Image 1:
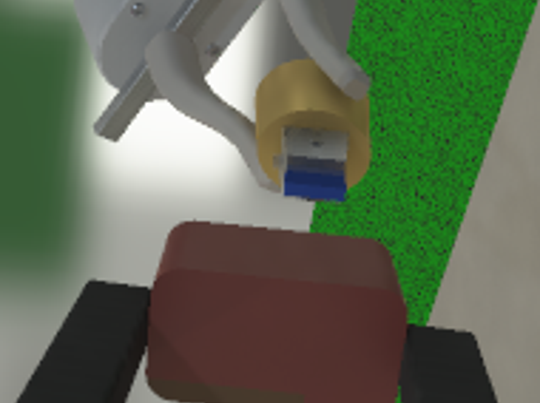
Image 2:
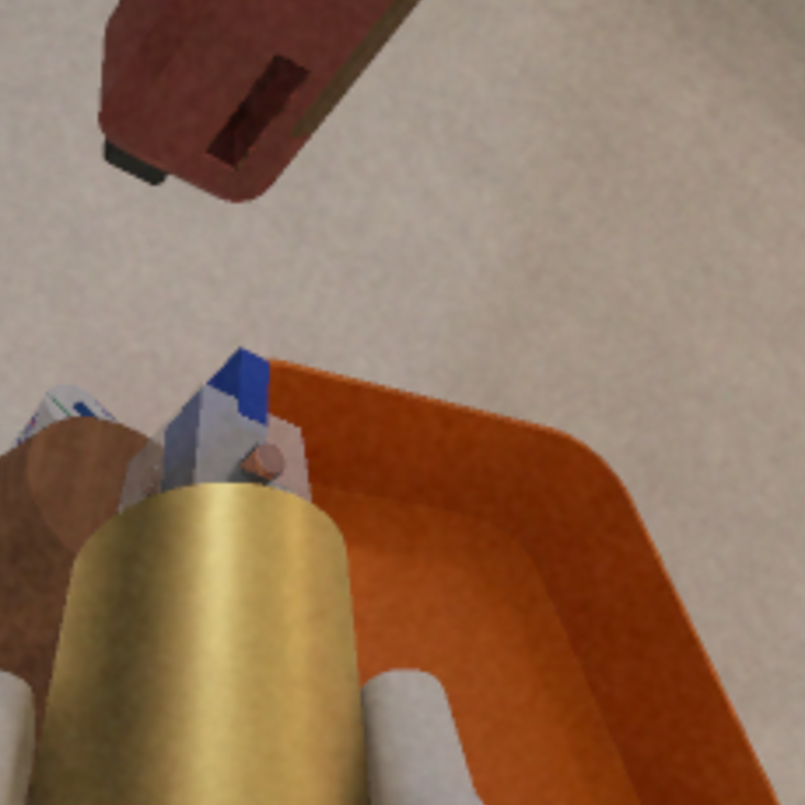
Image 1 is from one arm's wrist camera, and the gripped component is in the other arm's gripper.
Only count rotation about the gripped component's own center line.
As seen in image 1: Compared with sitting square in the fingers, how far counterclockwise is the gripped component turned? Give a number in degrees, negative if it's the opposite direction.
32
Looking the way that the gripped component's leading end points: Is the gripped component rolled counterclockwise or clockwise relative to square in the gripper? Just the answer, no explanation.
Clockwise
